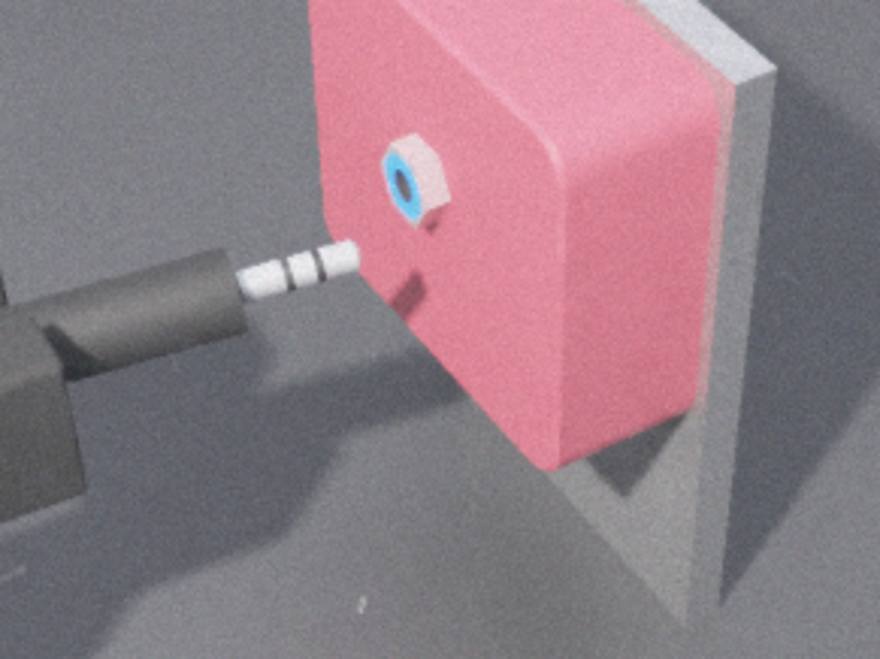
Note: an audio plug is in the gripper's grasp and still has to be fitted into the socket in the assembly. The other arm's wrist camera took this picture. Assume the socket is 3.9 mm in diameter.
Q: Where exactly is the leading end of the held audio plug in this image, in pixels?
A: (359, 254)
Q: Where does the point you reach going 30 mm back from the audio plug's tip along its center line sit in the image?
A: (90, 330)
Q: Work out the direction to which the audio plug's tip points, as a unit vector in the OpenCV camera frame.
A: [0.94, -0.29, 0.15]
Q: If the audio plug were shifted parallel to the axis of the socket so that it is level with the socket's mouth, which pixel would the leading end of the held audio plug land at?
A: (429, 226)
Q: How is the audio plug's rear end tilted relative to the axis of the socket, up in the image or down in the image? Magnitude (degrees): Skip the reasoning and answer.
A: Up, 6°
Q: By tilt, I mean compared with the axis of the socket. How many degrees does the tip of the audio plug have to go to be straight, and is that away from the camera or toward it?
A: 14°, away from the camera
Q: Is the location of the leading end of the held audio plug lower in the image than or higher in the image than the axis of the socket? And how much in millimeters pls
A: Lower, 5.1 mm
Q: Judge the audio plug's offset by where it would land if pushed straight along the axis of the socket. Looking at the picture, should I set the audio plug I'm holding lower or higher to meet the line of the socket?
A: higher
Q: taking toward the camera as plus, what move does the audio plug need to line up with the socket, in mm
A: -2.9 mm
